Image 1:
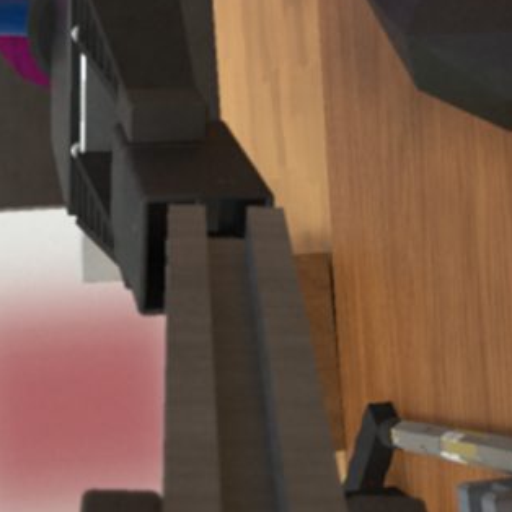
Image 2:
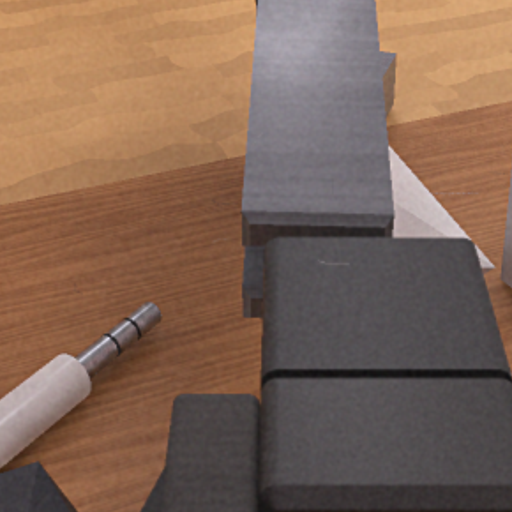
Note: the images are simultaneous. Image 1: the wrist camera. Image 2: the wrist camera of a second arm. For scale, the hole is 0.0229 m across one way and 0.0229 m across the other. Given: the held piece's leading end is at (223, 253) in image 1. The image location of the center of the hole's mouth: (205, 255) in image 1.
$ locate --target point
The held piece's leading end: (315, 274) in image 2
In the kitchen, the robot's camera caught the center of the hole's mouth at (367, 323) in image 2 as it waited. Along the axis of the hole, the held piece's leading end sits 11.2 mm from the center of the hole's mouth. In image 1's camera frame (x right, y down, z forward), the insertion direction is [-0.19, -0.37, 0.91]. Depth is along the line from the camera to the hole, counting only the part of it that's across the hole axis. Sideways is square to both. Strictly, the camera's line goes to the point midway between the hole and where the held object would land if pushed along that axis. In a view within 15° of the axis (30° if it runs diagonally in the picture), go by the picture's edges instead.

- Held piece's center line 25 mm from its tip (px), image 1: (229, 329)
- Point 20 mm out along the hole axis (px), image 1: (230, 308)
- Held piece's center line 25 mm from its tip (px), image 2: (315, 155)
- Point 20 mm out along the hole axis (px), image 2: (357, 235)
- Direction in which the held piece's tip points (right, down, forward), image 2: [-0.02, 0.54, -0.84]
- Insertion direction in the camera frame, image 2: [0.00, 0.37, -0.93]
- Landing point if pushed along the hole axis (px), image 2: (318, 326)
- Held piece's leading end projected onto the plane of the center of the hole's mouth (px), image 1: (209, 226)

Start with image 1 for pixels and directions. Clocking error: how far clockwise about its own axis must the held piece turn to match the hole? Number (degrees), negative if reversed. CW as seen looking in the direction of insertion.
1

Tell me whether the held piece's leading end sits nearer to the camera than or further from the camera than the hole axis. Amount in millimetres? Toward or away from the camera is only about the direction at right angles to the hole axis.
5.4 mm nearer

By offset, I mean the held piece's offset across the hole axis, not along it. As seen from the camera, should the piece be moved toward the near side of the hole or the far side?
far

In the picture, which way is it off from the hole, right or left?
right

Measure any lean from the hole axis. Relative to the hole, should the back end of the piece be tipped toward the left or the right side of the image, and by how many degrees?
Toward the right side, 10 degrees

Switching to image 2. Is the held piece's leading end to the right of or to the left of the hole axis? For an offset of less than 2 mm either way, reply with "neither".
Left

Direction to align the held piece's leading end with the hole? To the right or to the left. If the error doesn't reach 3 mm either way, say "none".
Right
